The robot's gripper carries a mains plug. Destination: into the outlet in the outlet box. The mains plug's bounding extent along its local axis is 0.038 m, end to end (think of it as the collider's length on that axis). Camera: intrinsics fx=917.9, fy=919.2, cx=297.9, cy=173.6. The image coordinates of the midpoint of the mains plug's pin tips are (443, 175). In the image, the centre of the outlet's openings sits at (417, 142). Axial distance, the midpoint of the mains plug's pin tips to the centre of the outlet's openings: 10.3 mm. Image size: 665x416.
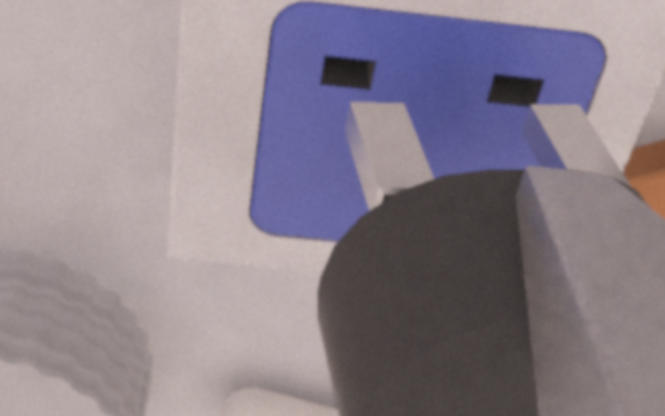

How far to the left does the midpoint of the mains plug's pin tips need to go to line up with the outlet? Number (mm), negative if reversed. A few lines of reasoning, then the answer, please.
Leading end at (443, 175), outlet at (417, 142)
Gap along the axis ≈ 10.3 mm
Pushed straight in, it lands at (433, 130)
Its miss has a component of 18.6 px to the right
Scale that way ≈ 7.51 px/mm
Offset = 18.6 / 7.51 = 2.5 mm
Answer: +2.5
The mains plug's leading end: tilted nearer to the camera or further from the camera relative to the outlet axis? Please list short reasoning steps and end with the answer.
If it were straight, the mains plug would be seen about 37° from end-on
It's seen about 45° from end-on
Its back end leans 45 - 37 = 8° further from the camera, so its leading end points nearer to the camera
Answer: Nearer
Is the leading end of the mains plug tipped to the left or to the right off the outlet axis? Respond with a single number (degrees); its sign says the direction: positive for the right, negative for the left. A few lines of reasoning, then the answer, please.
Leading end at (443, 175)
30 mm back along its center line: (525, 371)
If it were straight, that would be at (484, 356)
The difference has a component of 38.4 px to the right
At about 10.21 px/mm, that's 38.4 / 10.21 = 3.8 mm
Its back end leans asin(3.8 / 30) = 7° that way, so its leading end points to the left
Answer: -7
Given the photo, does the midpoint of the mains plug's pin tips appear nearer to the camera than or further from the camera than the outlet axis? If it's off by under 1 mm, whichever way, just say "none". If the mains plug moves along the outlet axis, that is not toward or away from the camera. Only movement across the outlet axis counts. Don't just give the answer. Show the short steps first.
Leading end at (443, 175), outlet at (417, 142)
Gap along the axis ≈ 10.3 mm
Pushed straight in, it lands at (433, 130)
Its miss has a component of 8.9 px nearer to the camera
Scale that way ≈ 6.12 px/mm
Offset = 8.9 / 6.12 = 1.5 mm
Answer: Nearer
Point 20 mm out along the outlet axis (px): (435, 238)
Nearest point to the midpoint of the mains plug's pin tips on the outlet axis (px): (426, 188)
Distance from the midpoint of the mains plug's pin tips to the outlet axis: 2.9 mm
